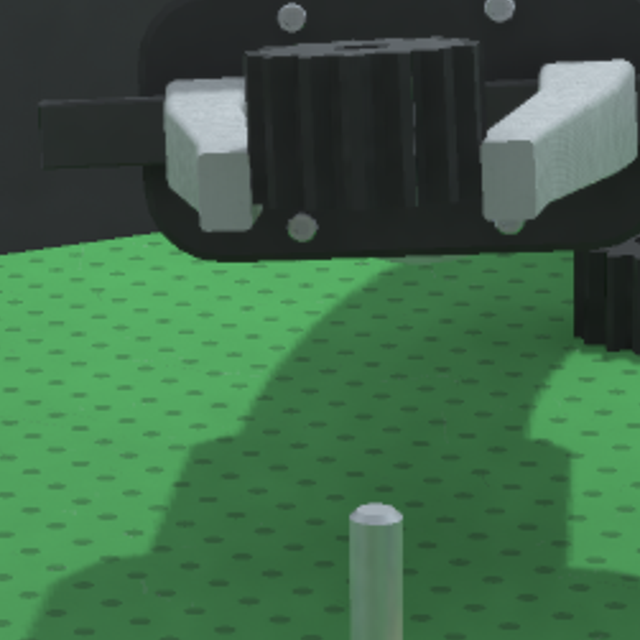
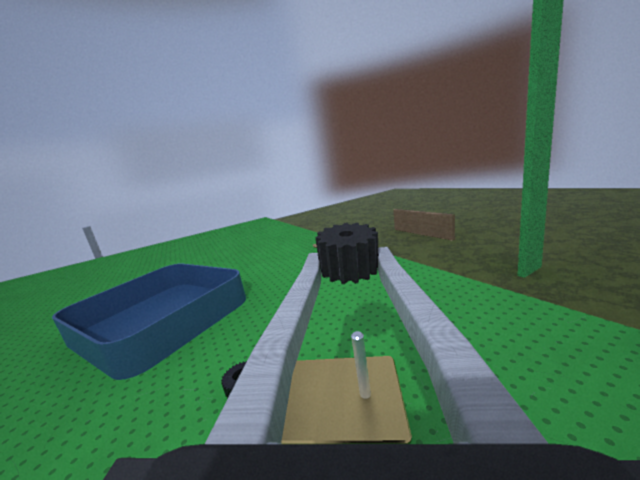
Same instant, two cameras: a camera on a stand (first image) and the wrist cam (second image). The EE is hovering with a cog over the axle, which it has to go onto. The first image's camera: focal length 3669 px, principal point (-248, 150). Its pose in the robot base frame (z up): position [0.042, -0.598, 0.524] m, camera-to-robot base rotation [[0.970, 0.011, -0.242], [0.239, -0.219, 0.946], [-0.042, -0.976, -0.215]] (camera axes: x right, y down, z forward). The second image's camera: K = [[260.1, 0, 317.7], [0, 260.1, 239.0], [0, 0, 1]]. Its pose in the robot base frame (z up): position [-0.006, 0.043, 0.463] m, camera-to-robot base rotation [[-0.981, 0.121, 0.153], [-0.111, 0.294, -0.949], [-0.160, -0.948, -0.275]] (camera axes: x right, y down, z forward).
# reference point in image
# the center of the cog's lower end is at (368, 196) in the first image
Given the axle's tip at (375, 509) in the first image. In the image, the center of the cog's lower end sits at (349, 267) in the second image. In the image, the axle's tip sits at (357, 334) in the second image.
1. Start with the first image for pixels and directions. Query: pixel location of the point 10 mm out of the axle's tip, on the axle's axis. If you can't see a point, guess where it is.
(375, 442)
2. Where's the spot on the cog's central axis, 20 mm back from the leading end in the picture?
(362, 54)
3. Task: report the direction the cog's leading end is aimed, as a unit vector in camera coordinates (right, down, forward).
[0.06, 0.99, 0.08]
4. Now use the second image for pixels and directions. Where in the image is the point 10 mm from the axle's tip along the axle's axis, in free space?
(355, 320)
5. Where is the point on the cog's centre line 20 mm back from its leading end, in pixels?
(346, 235)
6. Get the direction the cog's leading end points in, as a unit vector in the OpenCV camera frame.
[0.12, 0.91, 0.40]
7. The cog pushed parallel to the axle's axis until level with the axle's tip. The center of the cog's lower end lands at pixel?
(358, 335)
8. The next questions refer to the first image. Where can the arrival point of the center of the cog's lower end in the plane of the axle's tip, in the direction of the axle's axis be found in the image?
(370, 506)
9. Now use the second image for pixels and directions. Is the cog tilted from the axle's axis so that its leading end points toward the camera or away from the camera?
Away
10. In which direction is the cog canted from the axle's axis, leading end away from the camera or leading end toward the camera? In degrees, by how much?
Away, 7°
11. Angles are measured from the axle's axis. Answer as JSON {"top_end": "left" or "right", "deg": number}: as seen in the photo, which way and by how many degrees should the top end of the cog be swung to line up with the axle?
{"top_end": "left", "deg": 2}
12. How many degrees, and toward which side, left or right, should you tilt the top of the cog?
2 degrees, left
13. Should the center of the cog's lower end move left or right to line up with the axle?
Left
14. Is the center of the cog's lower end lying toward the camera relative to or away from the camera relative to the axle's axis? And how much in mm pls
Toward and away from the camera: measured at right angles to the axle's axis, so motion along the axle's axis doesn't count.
Toward, 1.4 mm
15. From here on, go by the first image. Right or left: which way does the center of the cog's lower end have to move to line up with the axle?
Right
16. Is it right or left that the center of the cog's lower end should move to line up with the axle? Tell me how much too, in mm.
Right, 0.7 mm
